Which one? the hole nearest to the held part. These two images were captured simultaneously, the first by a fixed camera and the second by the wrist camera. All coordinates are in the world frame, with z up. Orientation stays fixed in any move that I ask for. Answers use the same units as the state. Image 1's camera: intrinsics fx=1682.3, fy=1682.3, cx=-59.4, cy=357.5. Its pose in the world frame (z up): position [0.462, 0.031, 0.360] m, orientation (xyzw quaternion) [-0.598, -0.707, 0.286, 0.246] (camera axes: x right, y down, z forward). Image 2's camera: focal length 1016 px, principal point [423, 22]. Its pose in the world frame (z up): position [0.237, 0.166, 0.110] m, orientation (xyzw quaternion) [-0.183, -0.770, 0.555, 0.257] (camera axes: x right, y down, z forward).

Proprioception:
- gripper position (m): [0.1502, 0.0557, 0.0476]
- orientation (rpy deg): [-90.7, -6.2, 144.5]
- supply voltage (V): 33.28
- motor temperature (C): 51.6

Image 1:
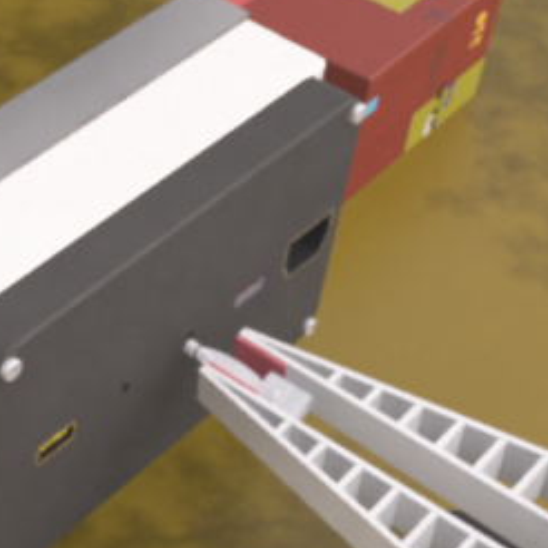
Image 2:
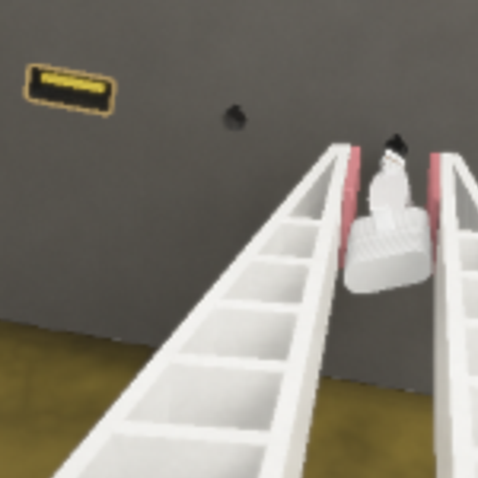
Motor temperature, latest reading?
51.6 C
